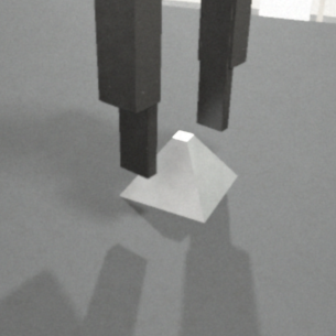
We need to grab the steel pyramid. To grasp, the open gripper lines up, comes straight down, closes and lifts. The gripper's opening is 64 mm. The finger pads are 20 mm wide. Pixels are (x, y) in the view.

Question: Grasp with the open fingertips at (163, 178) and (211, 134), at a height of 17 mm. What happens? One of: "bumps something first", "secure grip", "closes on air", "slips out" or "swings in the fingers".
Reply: slips out
